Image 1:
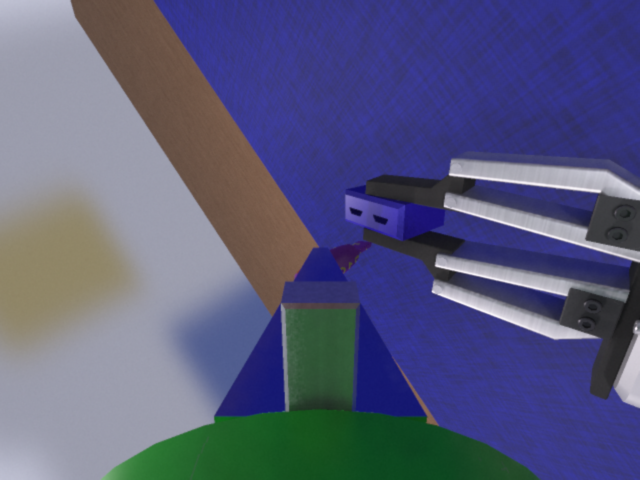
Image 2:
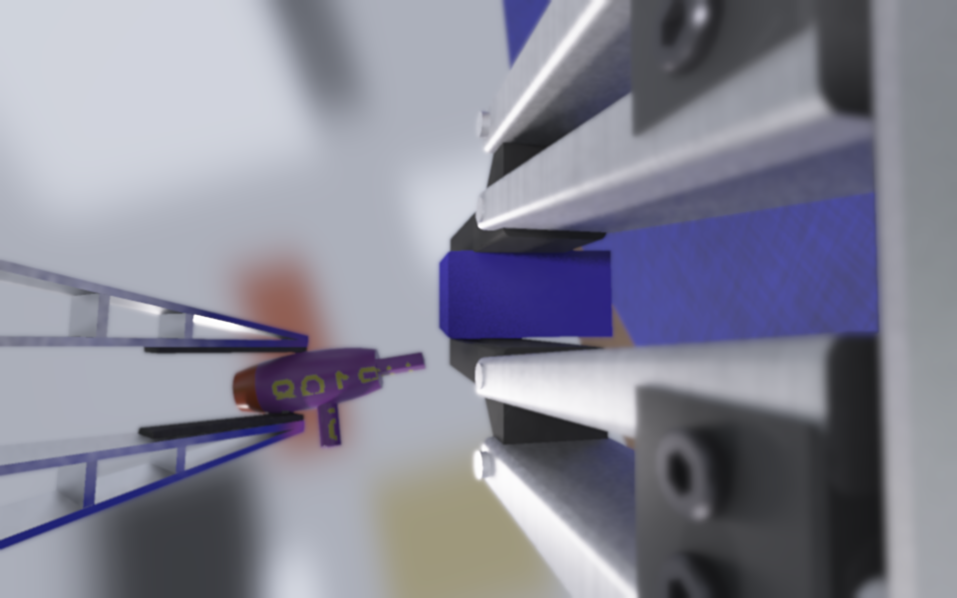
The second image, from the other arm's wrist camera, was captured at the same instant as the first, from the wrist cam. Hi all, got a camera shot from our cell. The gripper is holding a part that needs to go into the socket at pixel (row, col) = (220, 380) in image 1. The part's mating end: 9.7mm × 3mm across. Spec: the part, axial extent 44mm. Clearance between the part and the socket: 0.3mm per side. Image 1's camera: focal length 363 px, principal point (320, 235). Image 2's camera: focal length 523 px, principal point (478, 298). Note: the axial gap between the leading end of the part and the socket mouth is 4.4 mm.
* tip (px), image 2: (424, 361)
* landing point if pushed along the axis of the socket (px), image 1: (371, 241)
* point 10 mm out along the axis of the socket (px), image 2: (398, 304)
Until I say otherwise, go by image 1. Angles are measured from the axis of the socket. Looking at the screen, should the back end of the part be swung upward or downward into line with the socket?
upward
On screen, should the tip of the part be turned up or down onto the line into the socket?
down
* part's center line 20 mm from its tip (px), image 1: (338, 260)
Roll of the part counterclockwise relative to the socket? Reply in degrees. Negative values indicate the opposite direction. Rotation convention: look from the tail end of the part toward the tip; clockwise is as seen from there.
12.8
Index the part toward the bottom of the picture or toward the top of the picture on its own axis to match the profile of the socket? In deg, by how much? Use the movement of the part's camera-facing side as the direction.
down, 12.8 deg
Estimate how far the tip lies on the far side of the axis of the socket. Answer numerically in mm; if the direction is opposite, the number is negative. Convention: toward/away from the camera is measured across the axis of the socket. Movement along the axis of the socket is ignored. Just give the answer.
11.2
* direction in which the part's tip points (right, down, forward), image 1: [0.74, -0.39, 0.55]
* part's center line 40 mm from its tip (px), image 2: (257, 388)
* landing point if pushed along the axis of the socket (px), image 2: (443, 360)
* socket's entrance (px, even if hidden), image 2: (441, 303)
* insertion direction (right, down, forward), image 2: [1.00, -0.01, 0.01]
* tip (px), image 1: (365, 243)
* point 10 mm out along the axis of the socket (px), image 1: (366, 224)
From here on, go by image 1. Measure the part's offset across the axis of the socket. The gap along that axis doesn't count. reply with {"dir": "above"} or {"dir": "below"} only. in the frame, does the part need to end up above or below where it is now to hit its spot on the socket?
{"dir": "above"}
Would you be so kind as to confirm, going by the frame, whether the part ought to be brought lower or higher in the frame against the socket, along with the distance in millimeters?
Higher, 9.2 mm
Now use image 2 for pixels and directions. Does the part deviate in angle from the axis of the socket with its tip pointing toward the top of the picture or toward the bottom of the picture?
up
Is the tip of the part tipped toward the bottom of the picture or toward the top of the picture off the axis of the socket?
up
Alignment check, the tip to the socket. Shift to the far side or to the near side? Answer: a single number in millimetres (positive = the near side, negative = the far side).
5.2
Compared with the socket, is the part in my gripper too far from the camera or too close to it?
It's too far from the camera.
